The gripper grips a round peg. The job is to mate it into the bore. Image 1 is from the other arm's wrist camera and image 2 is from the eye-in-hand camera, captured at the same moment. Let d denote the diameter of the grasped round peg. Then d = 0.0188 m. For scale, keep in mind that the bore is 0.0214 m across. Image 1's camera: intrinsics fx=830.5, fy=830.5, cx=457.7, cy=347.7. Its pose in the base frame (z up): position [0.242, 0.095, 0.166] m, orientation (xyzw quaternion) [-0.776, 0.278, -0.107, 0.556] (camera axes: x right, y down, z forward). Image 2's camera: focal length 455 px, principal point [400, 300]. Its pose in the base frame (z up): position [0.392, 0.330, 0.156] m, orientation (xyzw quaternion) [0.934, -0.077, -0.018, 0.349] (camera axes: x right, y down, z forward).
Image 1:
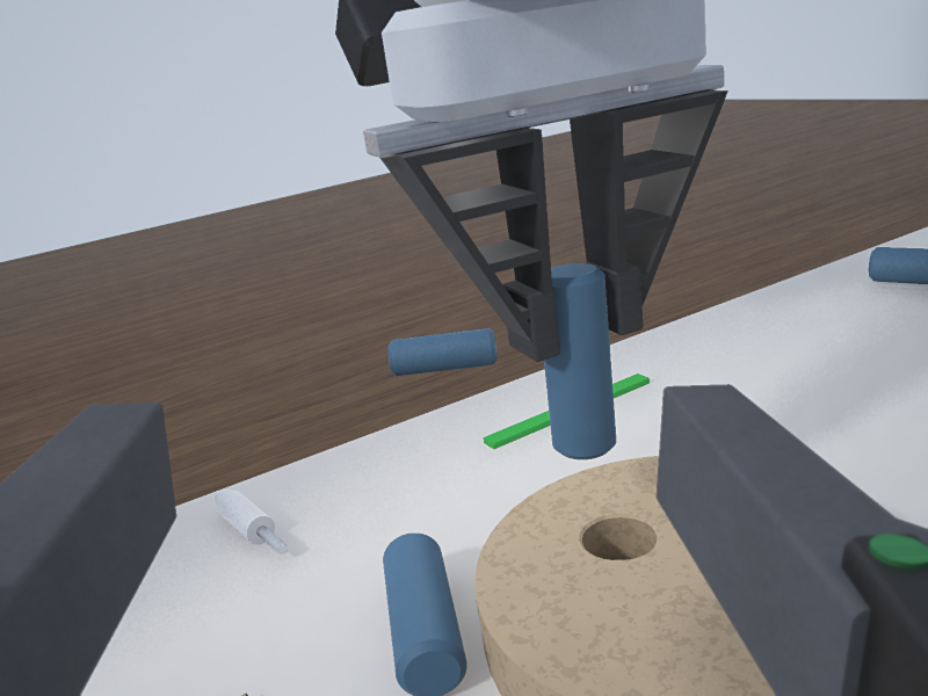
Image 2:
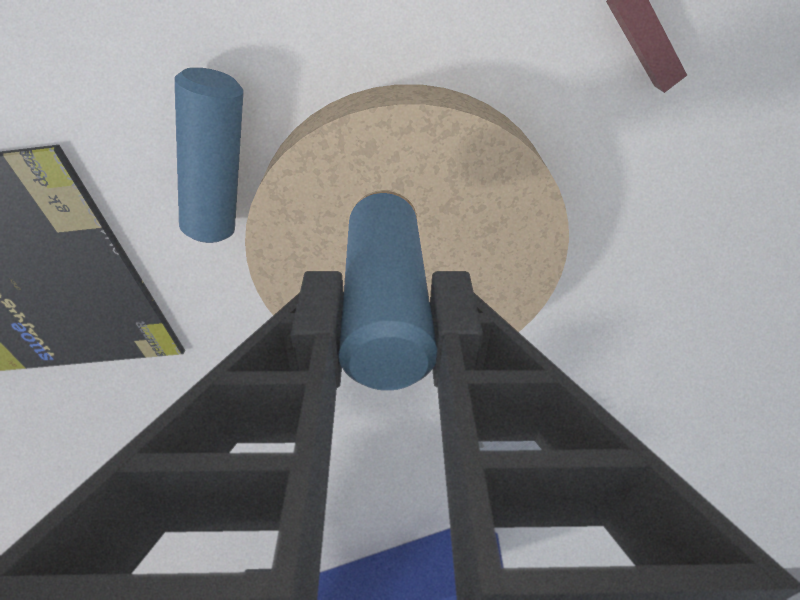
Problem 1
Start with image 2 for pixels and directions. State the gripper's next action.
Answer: Shift the round peg 14 mm away from the camera. Then guide it straight in.

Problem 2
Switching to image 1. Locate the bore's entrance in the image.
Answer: [619, 536]

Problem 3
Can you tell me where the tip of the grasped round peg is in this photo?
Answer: [584, 448]

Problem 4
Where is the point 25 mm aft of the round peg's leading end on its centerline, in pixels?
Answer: [578, 369]

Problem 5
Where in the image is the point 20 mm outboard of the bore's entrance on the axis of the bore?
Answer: [613, 476]

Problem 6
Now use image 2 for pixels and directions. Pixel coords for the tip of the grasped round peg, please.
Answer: [382, 220]

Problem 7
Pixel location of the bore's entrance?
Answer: [385, 221]

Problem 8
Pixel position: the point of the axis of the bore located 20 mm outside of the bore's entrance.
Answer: [385, 255]

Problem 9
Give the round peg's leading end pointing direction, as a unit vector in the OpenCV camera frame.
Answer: [-0.05, -0.63, 0.77]

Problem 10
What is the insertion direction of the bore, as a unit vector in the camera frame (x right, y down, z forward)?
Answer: [-0.02, -0.65, 0.76]

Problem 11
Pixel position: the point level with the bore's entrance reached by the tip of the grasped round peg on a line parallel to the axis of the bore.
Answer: [383, 182]

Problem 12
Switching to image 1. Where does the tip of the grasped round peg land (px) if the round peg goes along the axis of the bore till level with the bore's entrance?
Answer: [591, 514]

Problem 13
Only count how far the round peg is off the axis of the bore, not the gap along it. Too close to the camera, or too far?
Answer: Too far.
